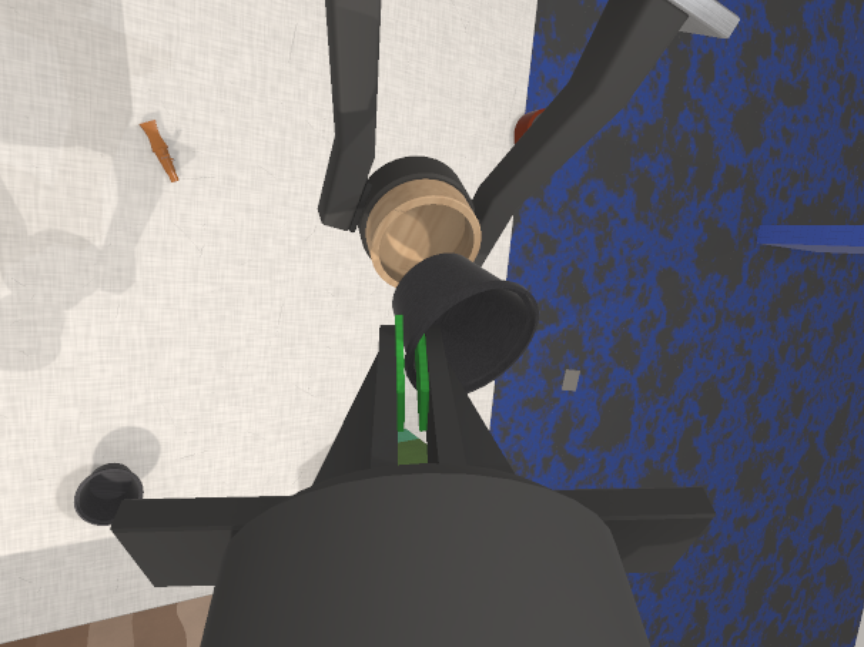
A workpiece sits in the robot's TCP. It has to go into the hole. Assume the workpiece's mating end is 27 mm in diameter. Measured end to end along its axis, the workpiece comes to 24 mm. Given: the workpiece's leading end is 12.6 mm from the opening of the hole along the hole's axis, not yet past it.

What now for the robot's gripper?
Swing the workpiece's tail end 12° to the left and 5° toward the viewer, pivoting on its leading end. Shift the workpiece 2.8 mm to the right and 6.5 mm toward the viewer. Then guide it straight in.

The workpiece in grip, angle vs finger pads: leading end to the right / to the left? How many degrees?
left, 23°

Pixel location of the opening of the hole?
(427, 248)

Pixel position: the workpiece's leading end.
(434, 292)

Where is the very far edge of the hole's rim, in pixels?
(440, 282)

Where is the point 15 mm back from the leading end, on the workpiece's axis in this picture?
(459, 324)

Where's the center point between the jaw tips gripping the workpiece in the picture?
(408, 335)

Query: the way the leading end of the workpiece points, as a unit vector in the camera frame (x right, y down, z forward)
[-0.42, -0.63, 0.66]

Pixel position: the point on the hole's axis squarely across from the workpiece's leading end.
(437, 272)

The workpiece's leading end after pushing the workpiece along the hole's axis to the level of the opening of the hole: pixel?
(424, 267)
